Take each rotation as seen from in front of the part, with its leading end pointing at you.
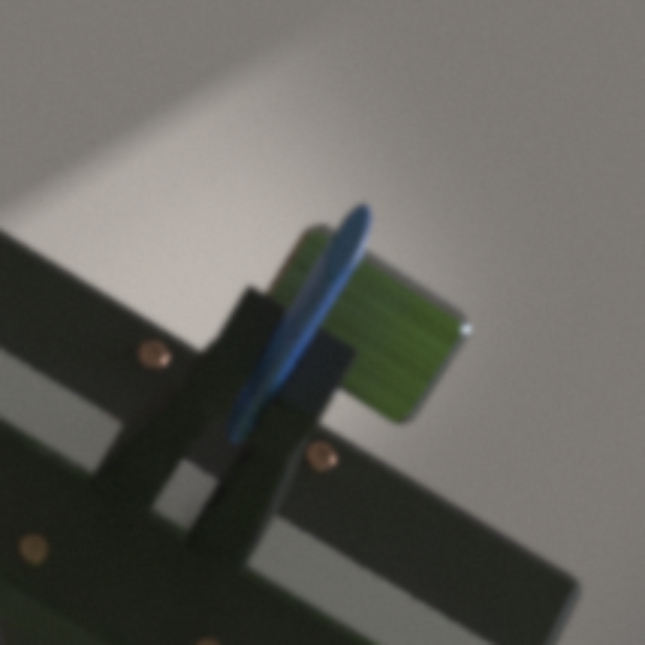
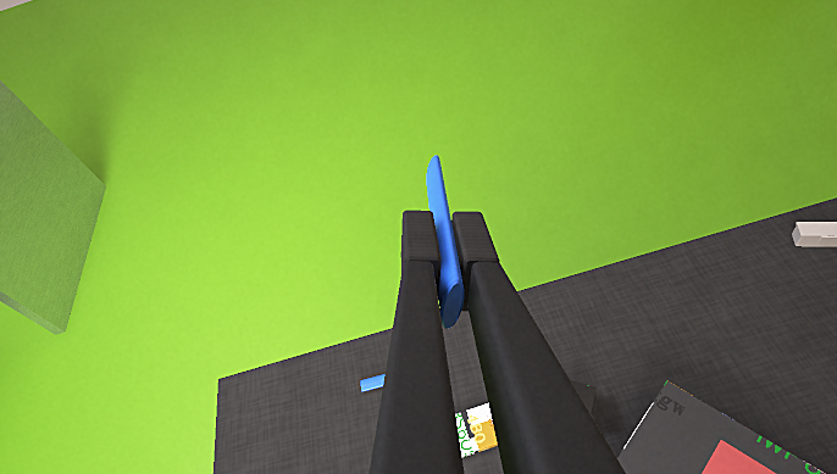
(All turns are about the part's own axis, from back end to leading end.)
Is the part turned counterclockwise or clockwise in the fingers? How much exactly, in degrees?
counterclockwise, 6 degrees

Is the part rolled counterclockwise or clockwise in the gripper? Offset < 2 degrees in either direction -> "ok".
counterclockwise
